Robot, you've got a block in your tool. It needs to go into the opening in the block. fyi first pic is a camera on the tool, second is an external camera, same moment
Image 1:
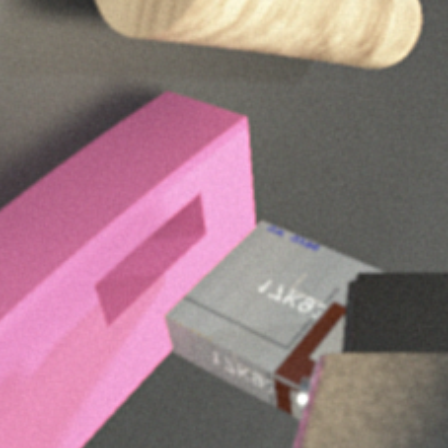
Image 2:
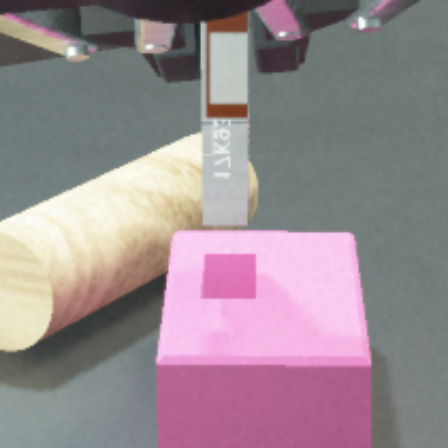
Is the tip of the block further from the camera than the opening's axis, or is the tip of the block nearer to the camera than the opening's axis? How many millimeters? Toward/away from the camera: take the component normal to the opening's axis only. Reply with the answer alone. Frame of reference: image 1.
nearer, 0.2 mm
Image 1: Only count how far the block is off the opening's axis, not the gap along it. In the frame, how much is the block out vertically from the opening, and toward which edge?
0.7 mm, toward the top edge
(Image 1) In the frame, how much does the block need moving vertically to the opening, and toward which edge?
0.7 mm, toward the bottom edge
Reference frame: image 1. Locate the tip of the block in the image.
(216, 282)
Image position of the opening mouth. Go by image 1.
(154, 257)
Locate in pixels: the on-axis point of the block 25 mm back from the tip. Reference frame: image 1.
(335, 339)
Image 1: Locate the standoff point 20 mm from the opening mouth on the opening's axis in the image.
(238, 297)
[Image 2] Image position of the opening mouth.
(229, 275)
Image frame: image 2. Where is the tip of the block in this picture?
(226, 206)
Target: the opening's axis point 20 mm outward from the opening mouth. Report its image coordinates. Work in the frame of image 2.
(228, 183)
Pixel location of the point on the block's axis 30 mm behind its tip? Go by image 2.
(225, 65)
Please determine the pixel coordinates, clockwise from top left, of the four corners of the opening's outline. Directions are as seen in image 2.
(204, 253), (256, 253), (255, 299), (200, 298)
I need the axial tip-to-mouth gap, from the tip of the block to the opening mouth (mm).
14.8 mm
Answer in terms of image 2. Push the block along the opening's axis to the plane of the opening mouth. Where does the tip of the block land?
(226, 275)
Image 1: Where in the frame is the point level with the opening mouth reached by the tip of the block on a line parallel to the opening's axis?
(155, 253)
